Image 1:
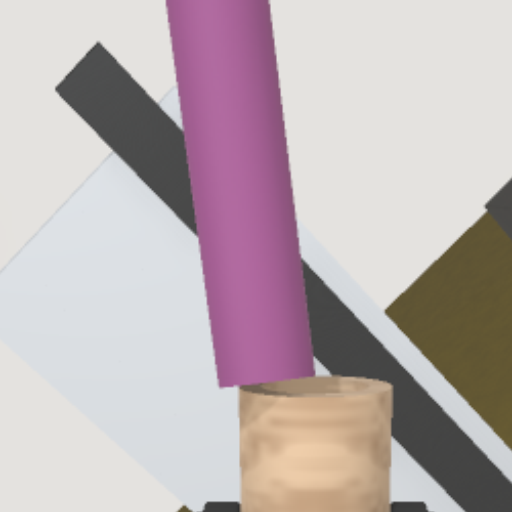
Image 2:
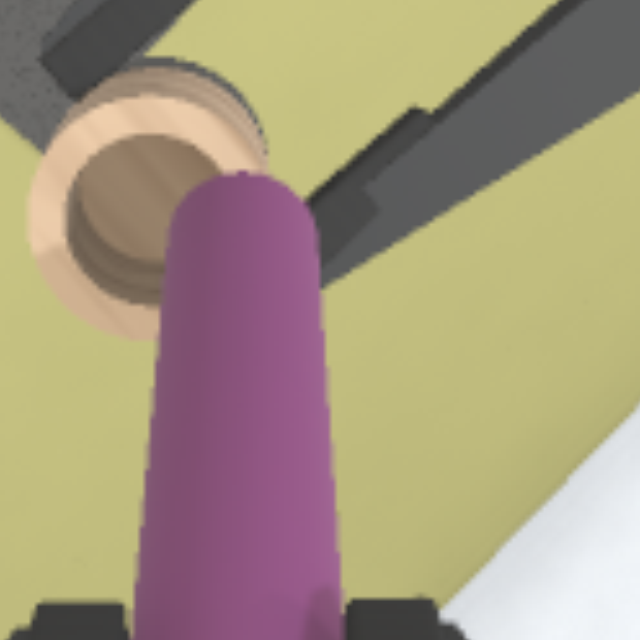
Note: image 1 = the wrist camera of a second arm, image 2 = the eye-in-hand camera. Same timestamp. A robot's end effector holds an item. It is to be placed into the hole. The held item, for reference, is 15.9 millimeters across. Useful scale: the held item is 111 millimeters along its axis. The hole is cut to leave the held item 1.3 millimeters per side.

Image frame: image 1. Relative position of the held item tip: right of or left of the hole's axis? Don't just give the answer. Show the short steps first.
Tip at (267, 381), hole at (315, 385)
Gap along the axis ≈ 1.5 mm
Pushed straight in, it lands at (267, 390)
Its miss has a component of 48.0 px left
Scale that way ≈ 6.01 px/mm
Offset = 48.0 / 6.01 = 8.0 mm
Answer: Left

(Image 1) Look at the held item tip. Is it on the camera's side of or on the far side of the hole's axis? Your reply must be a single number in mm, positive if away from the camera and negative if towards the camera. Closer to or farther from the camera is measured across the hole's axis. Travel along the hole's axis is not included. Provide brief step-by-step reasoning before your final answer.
Tip at (267, 381), hole at (315, 385)
Gap along the axis ≈ 1.5 mm
Pushed straight in, it lands at (267, 390)
Its miss has a component of 5.0 px towards the camera
Scale that way ≈ 0.86 px/mm
Offset = 5.0 / 0.86 = 5.8 mm
Answer: -5.8

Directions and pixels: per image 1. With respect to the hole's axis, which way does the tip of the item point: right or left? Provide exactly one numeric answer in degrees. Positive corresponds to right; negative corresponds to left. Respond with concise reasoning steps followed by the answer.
Tip at (267, 381)
50 mm back along its center line: (225, 60)
If it were straight, that would be at (262, 47)
The difference has a component of 39.6 px left
At about 6.58 px/mm, that's 39.6 / 6.58 = 6.0 mm
Its rear end leans asin(6.0 / 50) = 7° that way, so its tip points right
Answer: 7

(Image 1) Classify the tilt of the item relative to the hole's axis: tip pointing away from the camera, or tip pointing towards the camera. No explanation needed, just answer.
Towards
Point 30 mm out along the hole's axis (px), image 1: (315, 200)
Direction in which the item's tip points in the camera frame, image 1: [0.12, 0.98, 0.14]
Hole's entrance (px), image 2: (151, 220)
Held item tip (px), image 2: (242, 243)
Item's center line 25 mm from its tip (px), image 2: (241, 335)
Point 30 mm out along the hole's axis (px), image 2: (140, 278)
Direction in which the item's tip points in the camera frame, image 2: [-0.01, -0.47, 0.88]
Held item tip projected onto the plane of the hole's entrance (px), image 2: (242, 240)

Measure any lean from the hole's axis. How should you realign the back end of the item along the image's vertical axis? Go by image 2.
Tilt it up

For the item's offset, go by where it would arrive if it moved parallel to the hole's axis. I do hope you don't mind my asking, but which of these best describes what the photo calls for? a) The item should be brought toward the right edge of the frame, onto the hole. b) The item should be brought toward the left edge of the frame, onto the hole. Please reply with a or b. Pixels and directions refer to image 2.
b
